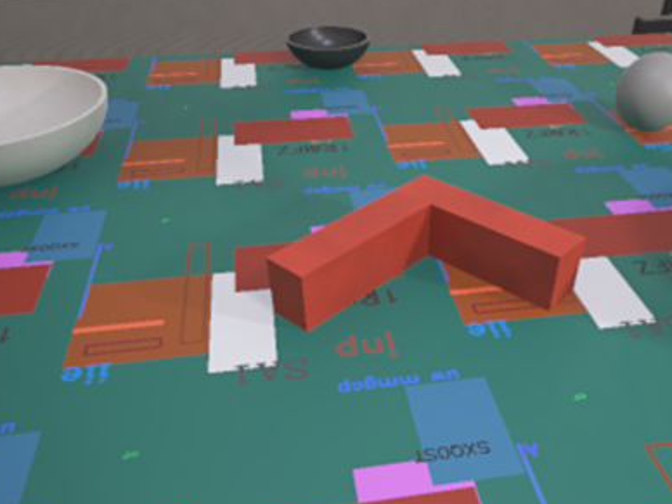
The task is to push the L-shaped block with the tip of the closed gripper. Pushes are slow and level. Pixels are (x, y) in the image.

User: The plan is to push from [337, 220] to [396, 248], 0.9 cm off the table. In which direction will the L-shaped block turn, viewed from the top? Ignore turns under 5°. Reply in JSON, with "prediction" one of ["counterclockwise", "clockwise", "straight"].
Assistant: {"prediction": "straight"}
